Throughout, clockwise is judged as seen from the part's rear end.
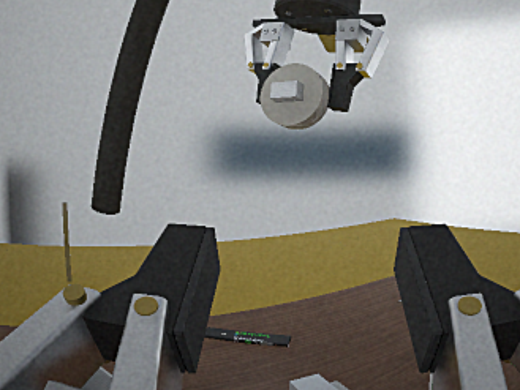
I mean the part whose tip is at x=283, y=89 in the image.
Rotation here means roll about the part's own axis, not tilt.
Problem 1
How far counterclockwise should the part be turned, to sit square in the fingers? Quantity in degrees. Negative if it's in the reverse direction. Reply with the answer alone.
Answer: 6
